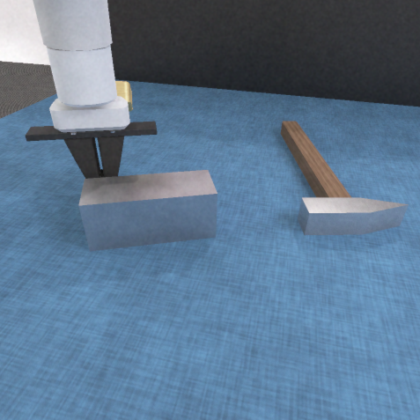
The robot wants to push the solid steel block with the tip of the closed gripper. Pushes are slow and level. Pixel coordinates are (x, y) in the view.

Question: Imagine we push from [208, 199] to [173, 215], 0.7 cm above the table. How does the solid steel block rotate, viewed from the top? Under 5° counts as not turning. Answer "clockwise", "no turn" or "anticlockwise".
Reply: clockwise
